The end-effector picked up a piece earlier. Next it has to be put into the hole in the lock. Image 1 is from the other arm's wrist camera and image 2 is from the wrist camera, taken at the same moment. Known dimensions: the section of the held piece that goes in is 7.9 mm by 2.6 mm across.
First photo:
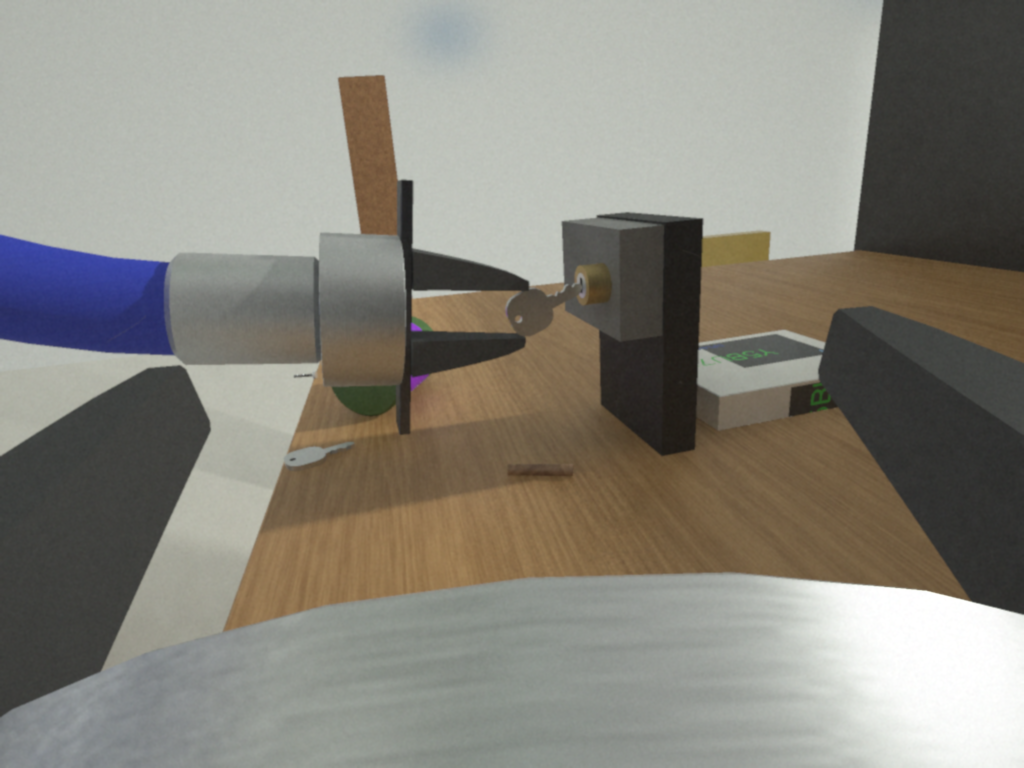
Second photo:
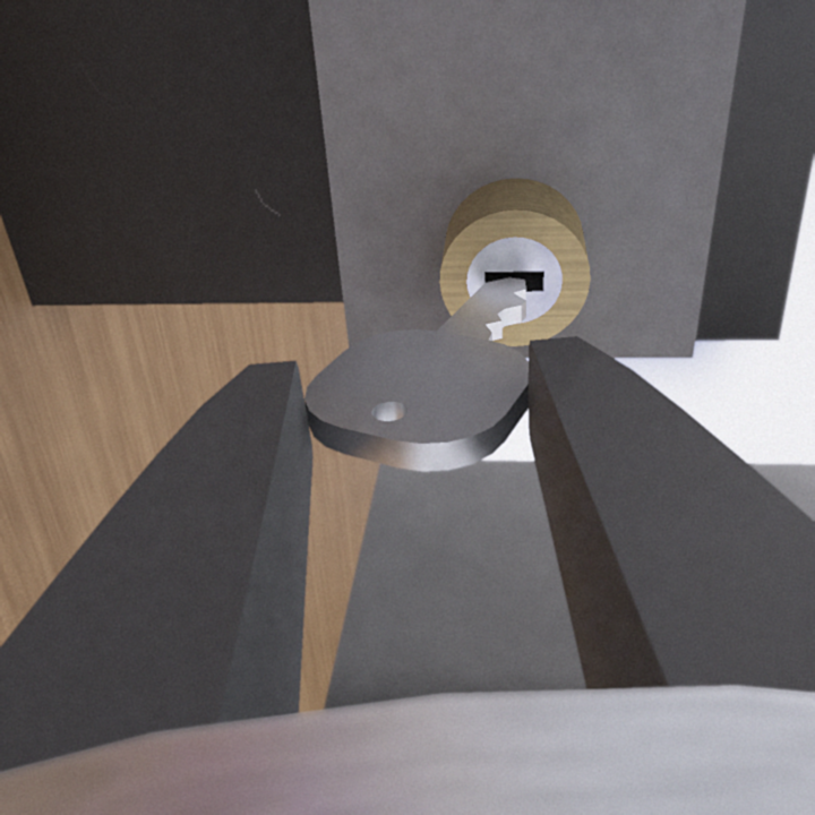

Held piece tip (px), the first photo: (580, 285)
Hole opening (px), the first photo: (581, 285)
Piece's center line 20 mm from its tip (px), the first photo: (549, 301)
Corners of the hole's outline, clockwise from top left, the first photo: (580, 277), (582, 278), (582, 293), (580, 292)
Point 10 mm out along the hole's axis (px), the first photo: (564, 287)
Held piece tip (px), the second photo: (517, 287)
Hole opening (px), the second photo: (514, 281)
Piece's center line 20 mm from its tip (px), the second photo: (461, 347)
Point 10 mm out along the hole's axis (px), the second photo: (514, 313)
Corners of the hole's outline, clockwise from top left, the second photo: (484, 271), (544, 270), (543, 291), (484, 292)
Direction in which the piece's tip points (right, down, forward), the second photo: [0.45, -0.50, 0.74]
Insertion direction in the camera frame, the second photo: [0.10, -0.56, 0.82]
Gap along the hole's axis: 0.6 mm
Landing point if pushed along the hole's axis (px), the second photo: (517, 285)
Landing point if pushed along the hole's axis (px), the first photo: (581, 285)
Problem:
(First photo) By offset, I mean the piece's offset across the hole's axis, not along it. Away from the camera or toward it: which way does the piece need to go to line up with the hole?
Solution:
away
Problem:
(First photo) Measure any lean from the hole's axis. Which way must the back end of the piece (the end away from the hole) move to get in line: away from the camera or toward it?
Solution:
Toward it
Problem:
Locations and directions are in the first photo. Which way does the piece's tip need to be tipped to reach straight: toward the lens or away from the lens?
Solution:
Away from the lens, by 6°.
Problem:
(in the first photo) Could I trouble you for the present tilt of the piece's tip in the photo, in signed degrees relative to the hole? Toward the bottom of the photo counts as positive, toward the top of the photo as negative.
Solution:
-21°
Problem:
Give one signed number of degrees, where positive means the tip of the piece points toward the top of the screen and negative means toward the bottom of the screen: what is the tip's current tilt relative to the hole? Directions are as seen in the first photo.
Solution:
21
